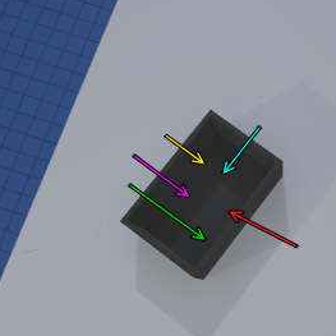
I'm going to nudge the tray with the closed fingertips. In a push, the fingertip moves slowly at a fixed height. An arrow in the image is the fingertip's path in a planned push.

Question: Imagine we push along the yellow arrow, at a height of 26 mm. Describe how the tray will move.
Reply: It slides, and turns clockwise by about 20° (seen from above).
